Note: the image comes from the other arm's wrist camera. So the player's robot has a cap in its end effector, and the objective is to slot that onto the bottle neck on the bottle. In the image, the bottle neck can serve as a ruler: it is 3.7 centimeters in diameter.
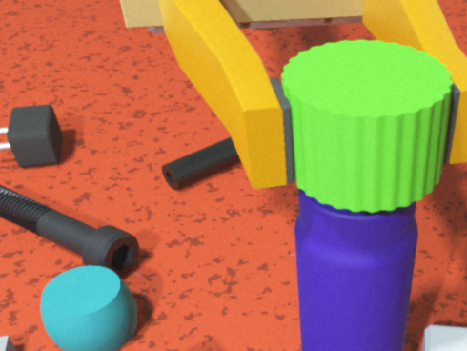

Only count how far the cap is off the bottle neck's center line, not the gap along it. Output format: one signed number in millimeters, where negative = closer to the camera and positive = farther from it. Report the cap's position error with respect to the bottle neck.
-6.3

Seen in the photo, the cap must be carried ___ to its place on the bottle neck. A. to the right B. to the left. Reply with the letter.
B
